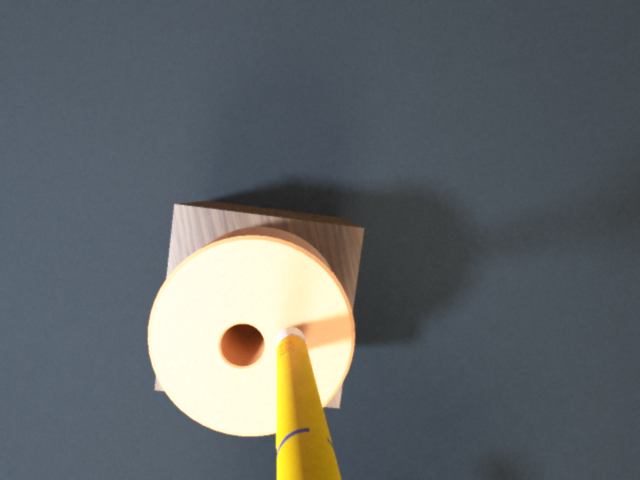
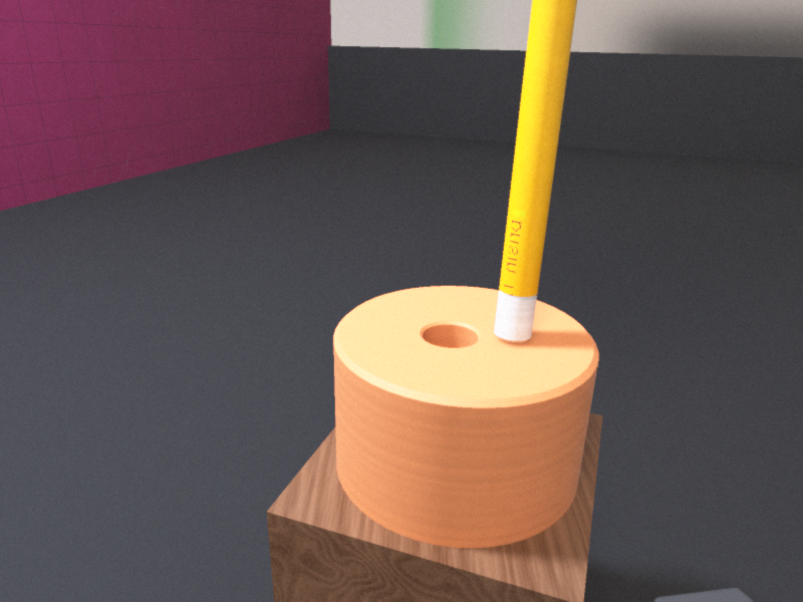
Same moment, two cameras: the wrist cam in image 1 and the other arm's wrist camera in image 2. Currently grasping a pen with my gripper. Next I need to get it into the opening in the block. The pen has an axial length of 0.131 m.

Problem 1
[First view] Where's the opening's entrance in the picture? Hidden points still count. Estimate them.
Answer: (242, 345)
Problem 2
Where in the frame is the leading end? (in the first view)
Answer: (290, 340)
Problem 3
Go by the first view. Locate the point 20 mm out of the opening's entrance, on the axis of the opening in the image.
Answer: (236, 366)
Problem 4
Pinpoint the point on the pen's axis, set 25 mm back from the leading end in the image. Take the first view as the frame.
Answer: (293, 360)
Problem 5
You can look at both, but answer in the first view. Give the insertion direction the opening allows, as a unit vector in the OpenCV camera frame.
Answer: [-0.06, -0.09, 0.99]
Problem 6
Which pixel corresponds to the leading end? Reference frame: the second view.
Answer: (512, 337)
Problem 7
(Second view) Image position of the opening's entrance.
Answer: (450, 334)
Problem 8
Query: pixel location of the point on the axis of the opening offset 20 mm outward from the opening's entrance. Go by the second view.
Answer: (454, 264)
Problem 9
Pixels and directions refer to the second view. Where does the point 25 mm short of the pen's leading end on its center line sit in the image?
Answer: (523, 246)
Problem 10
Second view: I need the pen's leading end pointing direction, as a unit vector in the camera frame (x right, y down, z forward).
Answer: [-0.06, 0.94, 0.33]
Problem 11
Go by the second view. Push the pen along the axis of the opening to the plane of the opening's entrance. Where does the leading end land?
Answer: (512, 338)
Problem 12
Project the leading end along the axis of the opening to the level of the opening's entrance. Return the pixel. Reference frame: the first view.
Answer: (290, 340)
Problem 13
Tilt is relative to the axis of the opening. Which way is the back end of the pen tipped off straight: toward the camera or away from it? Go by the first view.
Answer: The back end is tipped toward the camera.
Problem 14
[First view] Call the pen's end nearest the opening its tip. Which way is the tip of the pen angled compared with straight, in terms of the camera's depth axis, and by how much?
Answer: Away from the camera, 4°
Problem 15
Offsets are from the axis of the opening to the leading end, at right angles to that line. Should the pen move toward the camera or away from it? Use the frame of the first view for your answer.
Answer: away
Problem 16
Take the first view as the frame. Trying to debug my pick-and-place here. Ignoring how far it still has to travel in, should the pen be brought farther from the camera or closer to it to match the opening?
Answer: Farther
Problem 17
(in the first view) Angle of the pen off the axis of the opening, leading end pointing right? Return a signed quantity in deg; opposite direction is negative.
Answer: -1
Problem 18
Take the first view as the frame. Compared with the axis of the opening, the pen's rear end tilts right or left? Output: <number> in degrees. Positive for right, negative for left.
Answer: 1
